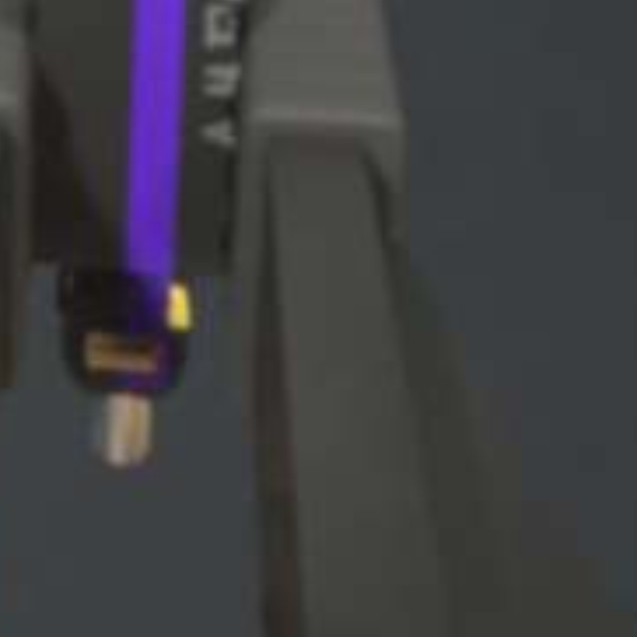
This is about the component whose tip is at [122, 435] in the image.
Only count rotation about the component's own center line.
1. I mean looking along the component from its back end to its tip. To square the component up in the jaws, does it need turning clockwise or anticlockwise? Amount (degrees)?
1° anticlockwise
